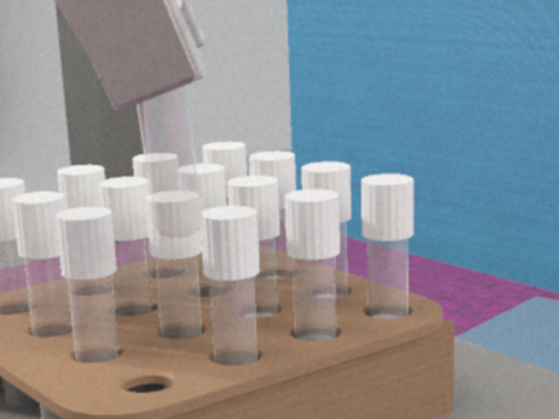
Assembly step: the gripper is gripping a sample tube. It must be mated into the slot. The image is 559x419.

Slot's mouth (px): [147, 381]
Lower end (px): [180, 227]
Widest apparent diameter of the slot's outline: 51 px
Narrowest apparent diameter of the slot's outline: 19 px
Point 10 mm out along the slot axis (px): [144, 340]
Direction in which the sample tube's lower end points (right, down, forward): [0.09, 0.85, 0.53]
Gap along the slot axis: 35.7 mm
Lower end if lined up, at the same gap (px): [135, 230]
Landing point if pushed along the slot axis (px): [190, 379]
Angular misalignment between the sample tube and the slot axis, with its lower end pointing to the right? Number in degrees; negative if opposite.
4.2
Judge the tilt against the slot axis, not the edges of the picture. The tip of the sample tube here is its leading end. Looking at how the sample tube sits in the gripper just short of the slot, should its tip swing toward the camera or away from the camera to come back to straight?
Its tip should swing 13.8° toward the camera.
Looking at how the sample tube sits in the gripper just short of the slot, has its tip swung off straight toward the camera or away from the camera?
Its tip has swung 13.8° away from the camera.
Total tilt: 14.4°
